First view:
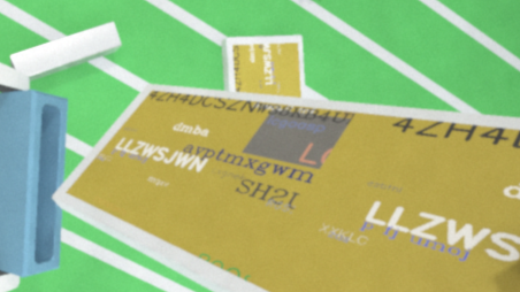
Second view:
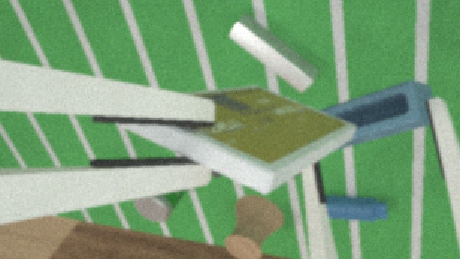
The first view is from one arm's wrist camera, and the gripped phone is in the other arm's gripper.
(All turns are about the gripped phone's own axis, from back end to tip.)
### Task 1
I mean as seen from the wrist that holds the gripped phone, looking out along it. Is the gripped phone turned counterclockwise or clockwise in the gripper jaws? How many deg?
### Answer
Clockwise, 18°
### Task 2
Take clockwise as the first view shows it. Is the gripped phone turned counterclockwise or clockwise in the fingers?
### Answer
Clockwise
